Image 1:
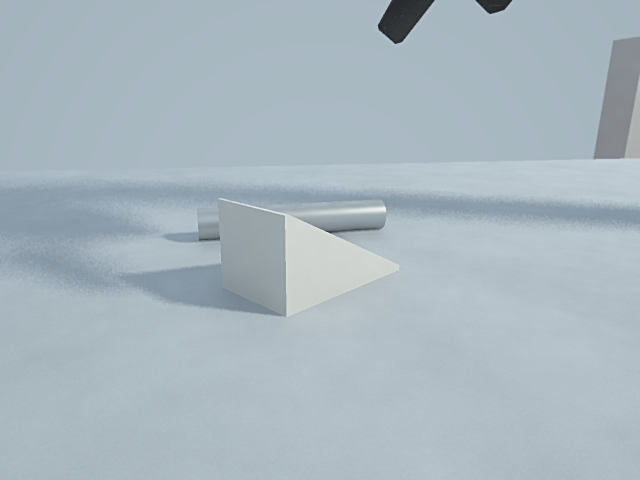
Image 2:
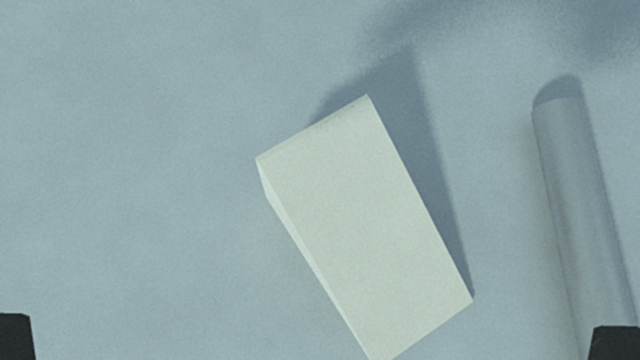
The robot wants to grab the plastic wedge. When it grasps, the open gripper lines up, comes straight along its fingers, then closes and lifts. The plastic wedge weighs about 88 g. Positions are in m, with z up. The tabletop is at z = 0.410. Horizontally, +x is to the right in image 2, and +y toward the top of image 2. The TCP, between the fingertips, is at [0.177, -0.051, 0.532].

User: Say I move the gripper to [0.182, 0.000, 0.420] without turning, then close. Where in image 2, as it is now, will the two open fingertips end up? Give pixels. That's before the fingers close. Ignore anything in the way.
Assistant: [219, 221] and [432, 226]

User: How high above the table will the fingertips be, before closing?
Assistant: 0.010 m

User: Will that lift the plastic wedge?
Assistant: No.

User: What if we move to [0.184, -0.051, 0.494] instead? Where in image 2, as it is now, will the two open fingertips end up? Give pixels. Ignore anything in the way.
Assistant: [154, 351] and [530, 358]
